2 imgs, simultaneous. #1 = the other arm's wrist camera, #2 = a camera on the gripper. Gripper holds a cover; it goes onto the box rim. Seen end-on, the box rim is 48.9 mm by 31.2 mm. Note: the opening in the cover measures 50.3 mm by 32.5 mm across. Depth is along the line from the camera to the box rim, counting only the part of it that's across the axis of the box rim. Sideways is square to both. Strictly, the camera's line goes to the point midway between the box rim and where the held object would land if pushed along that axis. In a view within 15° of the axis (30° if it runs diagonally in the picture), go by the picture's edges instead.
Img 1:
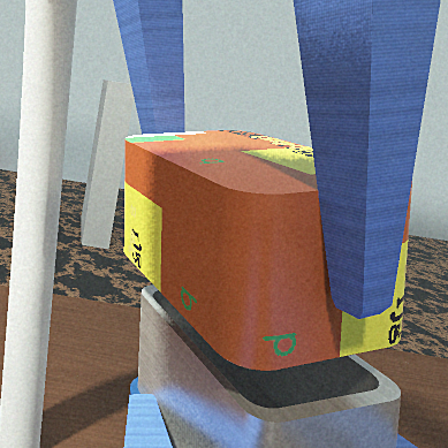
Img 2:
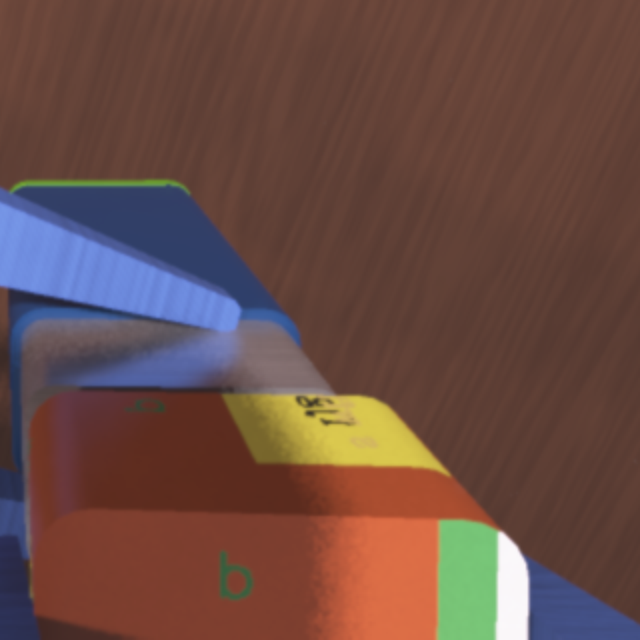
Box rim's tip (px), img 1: (249, 331)
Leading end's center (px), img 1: (238, 284)
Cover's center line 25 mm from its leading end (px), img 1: (242, 170)
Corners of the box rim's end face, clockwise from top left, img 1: (135, 286), (243, 275), (414, 396), (258, 427)
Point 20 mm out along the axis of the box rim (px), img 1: (254, 239)
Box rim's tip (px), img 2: (183, 482)
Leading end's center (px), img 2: (214, 511)
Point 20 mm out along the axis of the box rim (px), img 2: (215, 573)
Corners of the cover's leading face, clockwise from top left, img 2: (27, 388), (407, 396), (404, 636), (31, 621)
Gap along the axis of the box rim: 9.3 mm
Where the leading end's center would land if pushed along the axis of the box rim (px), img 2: (199, 473)
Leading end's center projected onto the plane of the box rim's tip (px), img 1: (235, 325)
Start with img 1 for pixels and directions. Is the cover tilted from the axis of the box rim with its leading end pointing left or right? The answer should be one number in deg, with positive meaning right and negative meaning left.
1
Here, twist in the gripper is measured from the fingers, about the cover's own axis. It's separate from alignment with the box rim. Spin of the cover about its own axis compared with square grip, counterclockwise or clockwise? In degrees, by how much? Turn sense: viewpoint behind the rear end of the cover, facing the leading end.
0°
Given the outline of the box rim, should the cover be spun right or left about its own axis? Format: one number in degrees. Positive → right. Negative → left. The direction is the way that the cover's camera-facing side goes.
0
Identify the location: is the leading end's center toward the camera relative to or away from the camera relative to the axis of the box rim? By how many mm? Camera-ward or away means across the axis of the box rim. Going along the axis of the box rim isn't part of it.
Away, 1.1 mm
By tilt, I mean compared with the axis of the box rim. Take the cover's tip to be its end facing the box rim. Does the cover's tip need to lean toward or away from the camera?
It needs to lean toward the camera.
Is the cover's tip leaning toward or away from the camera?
It's leaning away from the camera.
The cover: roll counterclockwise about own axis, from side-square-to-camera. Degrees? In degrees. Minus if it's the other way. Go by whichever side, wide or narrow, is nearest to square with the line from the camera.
35
